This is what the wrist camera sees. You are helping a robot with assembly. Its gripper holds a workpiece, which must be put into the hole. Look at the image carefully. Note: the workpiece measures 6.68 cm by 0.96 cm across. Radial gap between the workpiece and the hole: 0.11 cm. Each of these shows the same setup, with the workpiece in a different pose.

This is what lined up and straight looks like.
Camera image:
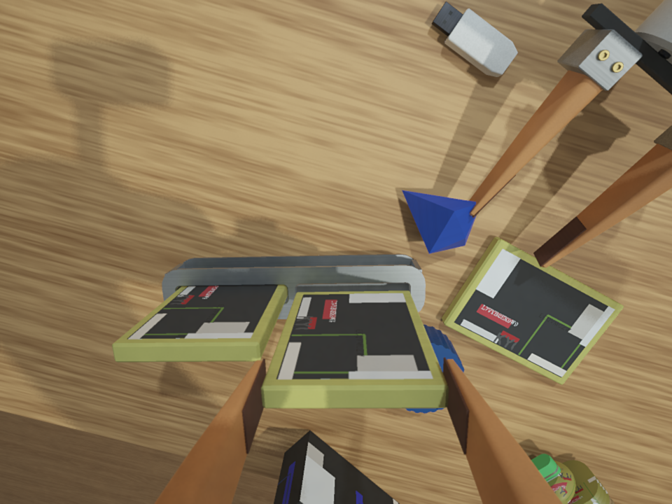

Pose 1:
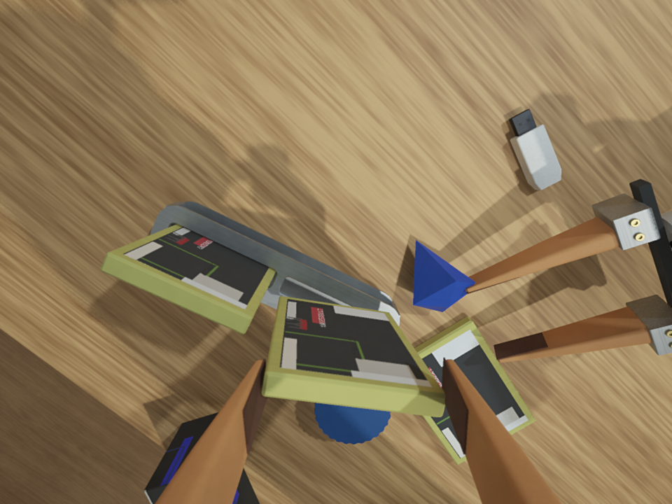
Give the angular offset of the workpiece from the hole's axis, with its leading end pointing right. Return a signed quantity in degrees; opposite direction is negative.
-4
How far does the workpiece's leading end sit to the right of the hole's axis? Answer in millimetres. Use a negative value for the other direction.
1.3
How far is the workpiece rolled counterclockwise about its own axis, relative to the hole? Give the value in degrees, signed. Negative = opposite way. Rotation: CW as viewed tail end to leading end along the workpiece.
16
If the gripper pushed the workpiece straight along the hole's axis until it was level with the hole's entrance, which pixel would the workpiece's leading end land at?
[334, 303]
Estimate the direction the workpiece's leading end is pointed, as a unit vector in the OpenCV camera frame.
[-0.09, -0.17, 0.98]

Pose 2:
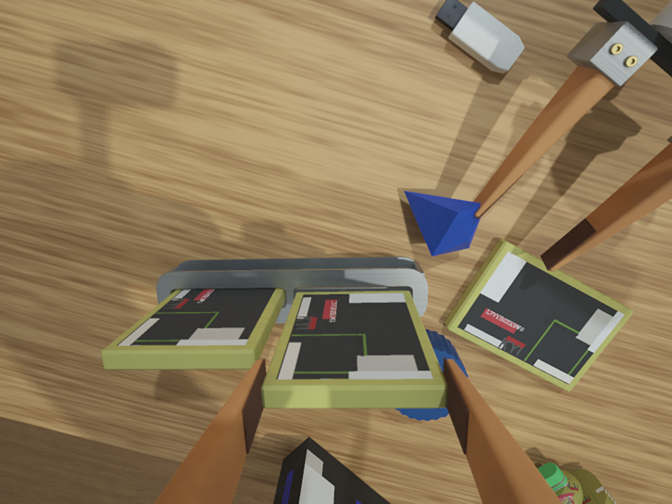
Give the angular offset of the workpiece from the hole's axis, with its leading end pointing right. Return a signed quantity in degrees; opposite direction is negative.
0
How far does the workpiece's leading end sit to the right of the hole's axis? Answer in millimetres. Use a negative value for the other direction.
0.0
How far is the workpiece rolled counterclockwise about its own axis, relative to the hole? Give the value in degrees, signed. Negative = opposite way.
0
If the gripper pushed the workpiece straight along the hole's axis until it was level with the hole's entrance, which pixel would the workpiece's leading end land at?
[352, 298]
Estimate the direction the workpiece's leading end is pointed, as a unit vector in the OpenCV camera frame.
[0.04, -0.26, 0.97]

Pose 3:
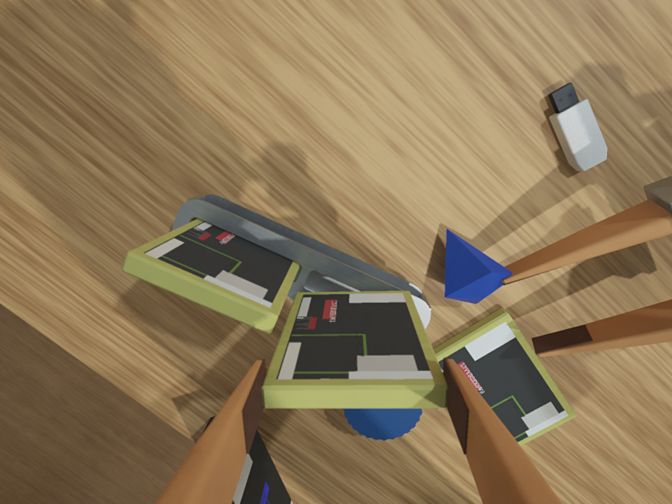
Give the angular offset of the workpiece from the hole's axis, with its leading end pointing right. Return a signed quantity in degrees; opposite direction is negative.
0
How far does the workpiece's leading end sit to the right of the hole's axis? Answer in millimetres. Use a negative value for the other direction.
-3.9
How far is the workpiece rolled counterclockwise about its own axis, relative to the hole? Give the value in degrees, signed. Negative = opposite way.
26
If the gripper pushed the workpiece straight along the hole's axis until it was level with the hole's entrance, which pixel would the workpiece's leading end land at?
[352, 296]
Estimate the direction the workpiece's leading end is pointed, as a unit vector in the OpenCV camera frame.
[0.04, -0.26, 0.97]

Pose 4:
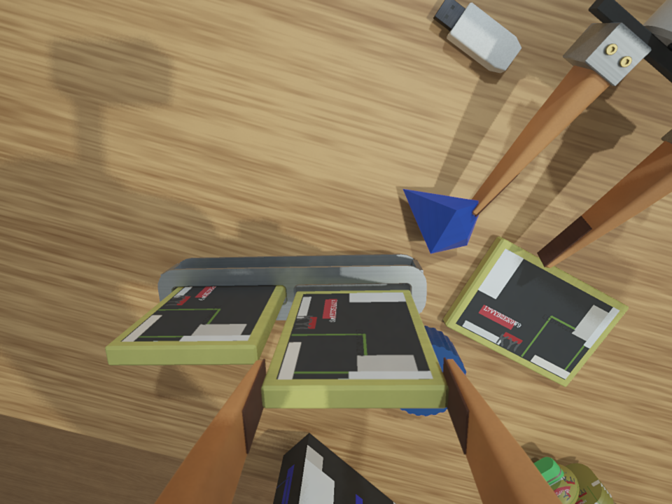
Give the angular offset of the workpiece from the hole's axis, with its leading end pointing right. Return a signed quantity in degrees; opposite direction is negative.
0
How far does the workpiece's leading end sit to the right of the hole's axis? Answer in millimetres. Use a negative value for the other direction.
0.2
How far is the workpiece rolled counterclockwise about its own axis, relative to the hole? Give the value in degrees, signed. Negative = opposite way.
0
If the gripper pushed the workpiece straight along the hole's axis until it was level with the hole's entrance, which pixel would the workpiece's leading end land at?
[352, 295]
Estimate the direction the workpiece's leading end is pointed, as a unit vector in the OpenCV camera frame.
[0.04, -0.26, 0.96]

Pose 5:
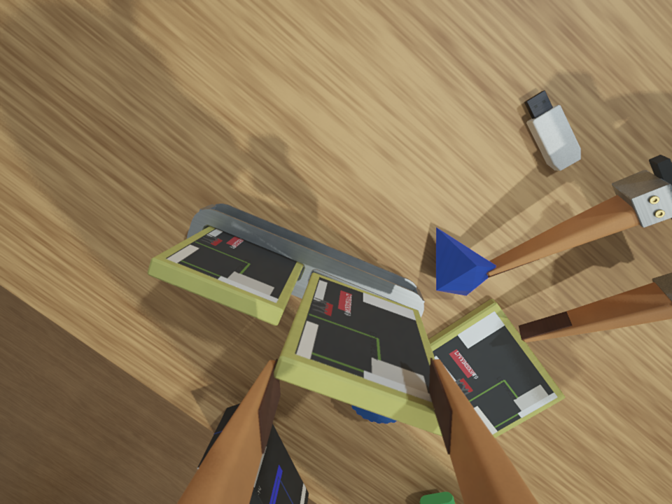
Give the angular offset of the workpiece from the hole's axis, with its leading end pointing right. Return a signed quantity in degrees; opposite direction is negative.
1
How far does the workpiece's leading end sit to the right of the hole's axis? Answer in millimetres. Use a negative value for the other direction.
3.1
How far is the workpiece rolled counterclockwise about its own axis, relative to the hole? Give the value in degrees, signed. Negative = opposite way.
3
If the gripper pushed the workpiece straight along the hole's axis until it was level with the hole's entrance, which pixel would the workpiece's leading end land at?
[362, 282]
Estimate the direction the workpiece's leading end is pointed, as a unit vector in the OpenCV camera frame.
[0.06, -0.26, 0.96]

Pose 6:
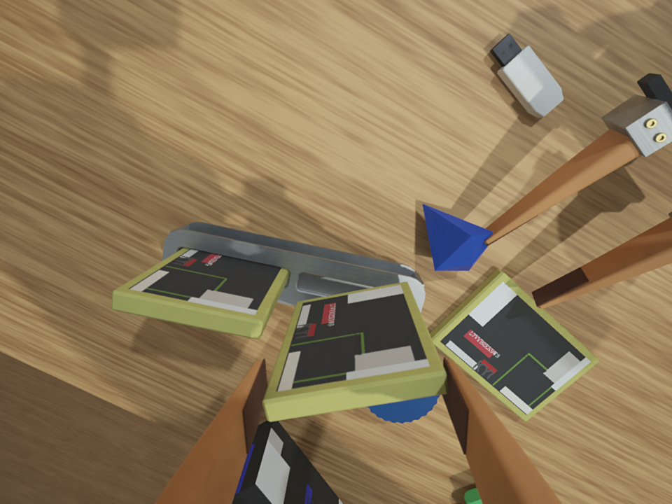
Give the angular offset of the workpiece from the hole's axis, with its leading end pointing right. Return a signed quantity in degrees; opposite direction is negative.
0
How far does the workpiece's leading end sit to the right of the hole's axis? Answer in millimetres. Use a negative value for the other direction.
0.0
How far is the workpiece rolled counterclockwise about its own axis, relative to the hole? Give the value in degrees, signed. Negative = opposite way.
24
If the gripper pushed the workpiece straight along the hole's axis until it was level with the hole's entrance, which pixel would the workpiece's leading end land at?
[352, 292]
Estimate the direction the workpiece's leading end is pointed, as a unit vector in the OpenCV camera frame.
[0.04, -0.26, 0.97]

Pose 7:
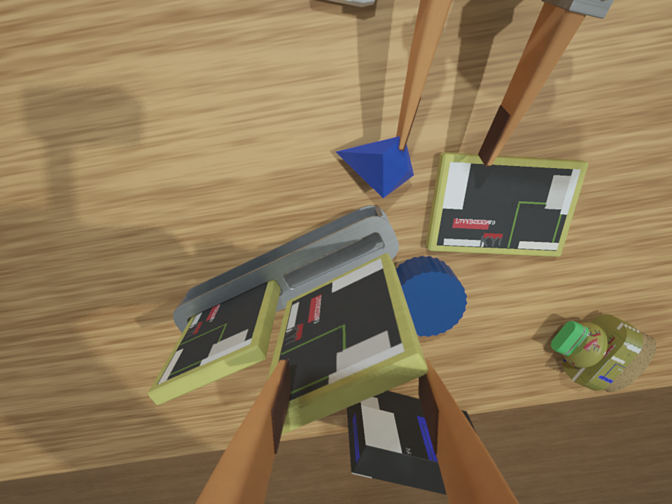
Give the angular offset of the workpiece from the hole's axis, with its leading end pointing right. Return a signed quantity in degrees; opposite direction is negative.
2
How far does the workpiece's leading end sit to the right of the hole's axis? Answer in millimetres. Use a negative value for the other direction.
3.1
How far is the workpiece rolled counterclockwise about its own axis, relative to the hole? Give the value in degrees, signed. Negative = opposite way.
3
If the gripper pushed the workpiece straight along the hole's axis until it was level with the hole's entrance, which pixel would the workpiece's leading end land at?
[337, 262]
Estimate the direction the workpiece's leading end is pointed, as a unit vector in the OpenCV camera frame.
[0.01, -0.37, 0.93]
